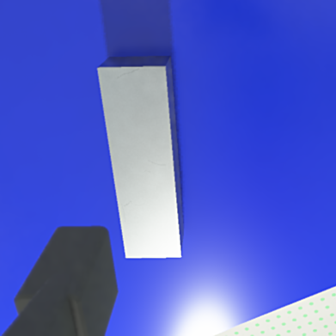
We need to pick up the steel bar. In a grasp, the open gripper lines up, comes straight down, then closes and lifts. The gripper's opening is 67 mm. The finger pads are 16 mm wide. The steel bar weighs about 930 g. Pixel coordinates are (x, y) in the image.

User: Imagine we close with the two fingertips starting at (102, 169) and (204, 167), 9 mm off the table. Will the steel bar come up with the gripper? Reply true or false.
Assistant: true
